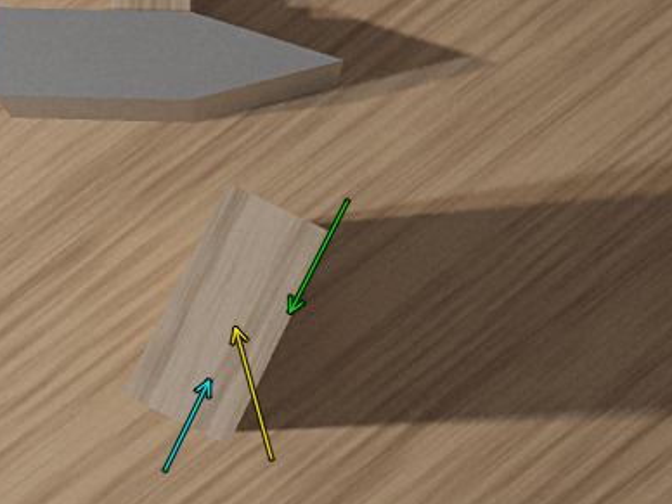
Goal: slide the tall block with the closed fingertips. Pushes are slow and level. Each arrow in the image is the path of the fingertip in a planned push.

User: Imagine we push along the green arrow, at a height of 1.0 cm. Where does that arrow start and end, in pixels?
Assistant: From (347, 200) to (290, 312)

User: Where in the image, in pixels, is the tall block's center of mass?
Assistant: (231, 322)

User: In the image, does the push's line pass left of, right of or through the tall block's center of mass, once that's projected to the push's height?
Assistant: Right of it

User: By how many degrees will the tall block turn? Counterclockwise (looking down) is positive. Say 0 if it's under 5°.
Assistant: -14
